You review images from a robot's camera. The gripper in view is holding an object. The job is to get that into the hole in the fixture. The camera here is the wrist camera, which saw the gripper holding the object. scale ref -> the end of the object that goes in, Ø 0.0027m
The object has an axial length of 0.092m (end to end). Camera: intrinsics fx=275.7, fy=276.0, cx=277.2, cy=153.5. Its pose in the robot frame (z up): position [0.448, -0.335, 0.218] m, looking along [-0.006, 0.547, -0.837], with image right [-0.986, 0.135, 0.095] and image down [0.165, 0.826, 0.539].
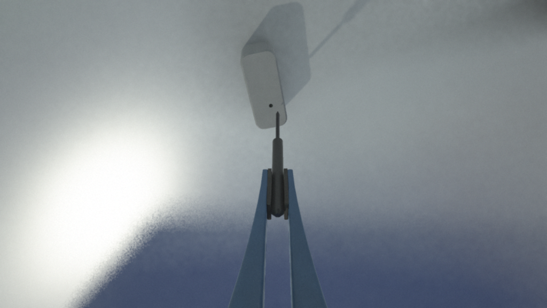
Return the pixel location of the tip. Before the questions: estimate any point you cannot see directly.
(277, 111)
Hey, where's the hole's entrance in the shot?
(270, 105)
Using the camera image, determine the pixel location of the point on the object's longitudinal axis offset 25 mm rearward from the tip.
(277, 132)
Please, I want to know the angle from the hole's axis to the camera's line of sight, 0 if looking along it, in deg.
23
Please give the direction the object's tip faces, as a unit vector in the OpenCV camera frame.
[0.00, -0.67, 0.74]
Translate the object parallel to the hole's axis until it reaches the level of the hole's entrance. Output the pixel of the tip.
(277, 109)
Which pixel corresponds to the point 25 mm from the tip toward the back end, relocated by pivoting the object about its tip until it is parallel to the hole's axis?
(281, 126)
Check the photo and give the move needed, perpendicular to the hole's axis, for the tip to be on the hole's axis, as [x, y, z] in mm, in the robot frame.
[4.3, -3.7, 0.0]
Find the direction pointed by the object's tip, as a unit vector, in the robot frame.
[-0.12, -0.15, -0.98]
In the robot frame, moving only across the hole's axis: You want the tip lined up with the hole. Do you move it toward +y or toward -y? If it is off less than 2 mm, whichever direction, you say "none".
-y
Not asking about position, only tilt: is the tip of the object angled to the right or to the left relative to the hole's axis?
Right
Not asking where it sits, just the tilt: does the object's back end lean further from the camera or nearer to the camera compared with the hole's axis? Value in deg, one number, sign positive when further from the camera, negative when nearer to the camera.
+8
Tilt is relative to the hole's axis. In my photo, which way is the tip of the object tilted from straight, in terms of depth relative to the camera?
Toward the camera
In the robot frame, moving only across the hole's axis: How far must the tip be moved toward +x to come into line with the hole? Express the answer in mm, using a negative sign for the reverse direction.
+4.3
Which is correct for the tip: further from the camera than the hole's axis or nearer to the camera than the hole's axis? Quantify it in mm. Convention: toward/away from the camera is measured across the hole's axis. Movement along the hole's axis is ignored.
3.9 mm further
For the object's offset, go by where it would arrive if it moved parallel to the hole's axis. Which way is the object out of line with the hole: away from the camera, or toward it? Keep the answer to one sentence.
It is out of line away from the camera.
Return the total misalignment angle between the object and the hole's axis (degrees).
11
